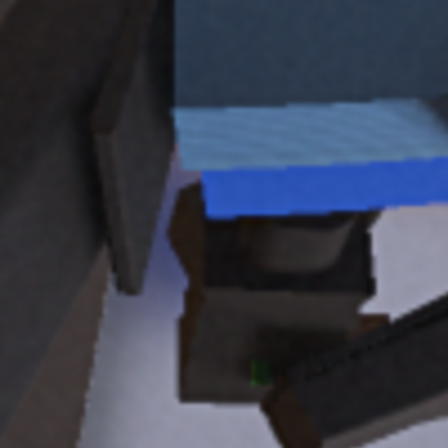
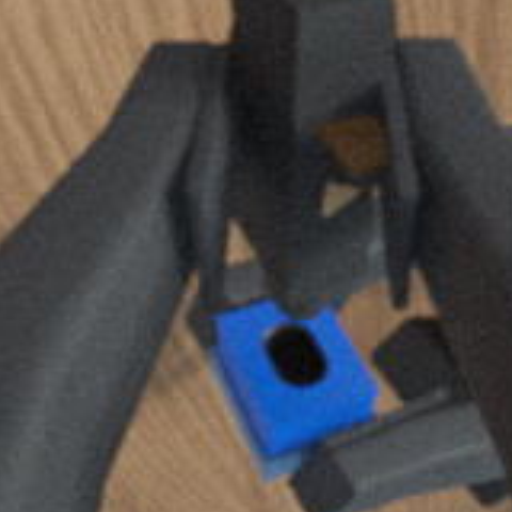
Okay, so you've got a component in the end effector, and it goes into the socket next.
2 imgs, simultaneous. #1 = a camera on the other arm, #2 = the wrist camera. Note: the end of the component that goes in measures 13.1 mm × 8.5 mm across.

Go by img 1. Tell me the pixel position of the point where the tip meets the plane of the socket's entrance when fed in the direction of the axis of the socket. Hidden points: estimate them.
(308, 123)
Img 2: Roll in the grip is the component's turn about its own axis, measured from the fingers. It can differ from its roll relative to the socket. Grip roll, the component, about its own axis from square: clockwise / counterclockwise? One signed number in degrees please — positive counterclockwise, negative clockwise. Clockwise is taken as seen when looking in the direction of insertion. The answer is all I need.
+27.2
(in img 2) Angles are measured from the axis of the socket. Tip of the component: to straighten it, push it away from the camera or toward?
Away
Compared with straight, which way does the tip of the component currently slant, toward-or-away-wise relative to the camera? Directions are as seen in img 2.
Toward the camera
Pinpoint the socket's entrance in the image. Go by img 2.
(295, 354)
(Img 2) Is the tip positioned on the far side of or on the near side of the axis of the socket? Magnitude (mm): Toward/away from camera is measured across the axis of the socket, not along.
1 mm to the far side
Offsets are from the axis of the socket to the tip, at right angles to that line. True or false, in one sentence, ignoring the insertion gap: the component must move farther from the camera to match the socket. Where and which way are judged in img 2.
False, it must not move farther from the camera.
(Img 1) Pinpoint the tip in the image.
(305, 200)
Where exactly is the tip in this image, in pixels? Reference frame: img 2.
(294, 294)
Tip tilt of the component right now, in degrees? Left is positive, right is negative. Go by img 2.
-1.8°
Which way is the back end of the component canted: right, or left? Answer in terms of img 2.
It's canted left.
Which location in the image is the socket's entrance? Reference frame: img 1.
(325, 124)
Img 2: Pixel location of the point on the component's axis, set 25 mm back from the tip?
(299, 180)
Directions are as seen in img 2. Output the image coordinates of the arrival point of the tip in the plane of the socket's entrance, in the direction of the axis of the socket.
(290, 347)
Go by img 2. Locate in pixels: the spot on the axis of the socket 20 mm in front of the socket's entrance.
(300, 298)
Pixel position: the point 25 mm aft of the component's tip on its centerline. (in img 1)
(273, 286)
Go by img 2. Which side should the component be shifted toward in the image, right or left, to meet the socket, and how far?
Right, 1 mm
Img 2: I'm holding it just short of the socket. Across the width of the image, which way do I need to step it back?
To the right.
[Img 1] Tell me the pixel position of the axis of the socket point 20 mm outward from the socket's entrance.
(320, 205)
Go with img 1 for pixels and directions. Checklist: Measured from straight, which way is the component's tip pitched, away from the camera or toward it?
The tip is pitched 4.3° away from the camera.
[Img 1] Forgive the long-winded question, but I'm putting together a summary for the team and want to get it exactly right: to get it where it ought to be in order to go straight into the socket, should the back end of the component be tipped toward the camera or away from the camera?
Away
